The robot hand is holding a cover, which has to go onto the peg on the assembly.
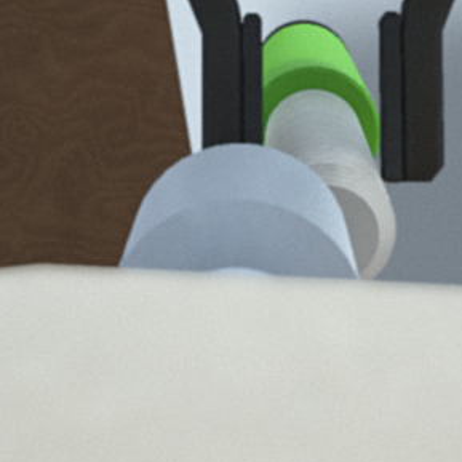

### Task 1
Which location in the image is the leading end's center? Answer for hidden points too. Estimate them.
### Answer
(240, 246)

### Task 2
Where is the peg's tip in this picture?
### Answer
(327, 235)

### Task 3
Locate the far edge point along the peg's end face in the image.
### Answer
(328, 284)

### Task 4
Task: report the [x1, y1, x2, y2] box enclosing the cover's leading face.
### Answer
[133, 143, 346, 346]

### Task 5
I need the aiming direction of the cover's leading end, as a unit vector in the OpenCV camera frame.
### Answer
[0.00, -0.20, 0.98]

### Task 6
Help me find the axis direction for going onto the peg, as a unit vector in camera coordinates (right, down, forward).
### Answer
[0.02, -0.15, 0.99]

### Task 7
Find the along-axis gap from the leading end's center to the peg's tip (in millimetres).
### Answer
4

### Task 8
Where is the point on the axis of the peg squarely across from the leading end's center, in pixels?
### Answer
(329, 245)

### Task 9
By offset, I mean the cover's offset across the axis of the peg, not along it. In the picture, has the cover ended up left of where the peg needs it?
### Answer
Yes

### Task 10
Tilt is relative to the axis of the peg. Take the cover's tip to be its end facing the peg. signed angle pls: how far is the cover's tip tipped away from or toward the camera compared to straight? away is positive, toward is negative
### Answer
-3°

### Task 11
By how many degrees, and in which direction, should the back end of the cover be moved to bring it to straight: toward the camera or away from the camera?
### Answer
3°, toward the camera
